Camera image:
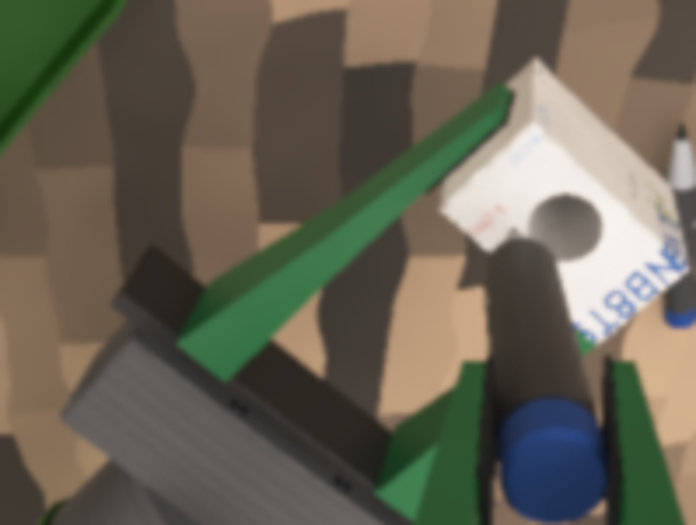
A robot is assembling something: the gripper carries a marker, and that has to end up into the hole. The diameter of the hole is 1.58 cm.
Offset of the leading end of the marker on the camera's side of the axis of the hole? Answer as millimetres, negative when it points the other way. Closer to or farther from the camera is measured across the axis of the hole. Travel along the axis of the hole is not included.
-0.6
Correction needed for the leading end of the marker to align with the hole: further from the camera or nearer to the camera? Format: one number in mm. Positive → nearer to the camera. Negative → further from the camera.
0.6
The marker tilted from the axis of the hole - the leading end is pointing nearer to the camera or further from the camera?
further
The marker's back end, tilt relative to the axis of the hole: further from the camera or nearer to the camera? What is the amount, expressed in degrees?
9° nearer
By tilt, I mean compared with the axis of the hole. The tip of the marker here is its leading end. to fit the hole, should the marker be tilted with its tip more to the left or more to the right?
right
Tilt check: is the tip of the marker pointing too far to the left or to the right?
left
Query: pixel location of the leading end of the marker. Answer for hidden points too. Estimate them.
[513, 230]
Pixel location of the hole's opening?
[565, 228]
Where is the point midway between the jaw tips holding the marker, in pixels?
[549, 401]
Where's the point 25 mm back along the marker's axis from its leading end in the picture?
[520, 272]
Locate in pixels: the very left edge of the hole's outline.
[526, 227]
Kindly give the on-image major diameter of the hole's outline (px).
77
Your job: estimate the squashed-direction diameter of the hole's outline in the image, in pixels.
69
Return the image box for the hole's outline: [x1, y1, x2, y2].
[526, 193, 604, 262]
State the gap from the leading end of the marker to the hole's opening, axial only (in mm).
0.3
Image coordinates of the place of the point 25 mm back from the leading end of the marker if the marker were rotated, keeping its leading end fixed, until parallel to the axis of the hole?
[510, 292]
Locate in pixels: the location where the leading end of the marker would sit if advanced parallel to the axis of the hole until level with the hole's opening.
[513, 230]
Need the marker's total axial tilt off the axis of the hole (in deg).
10
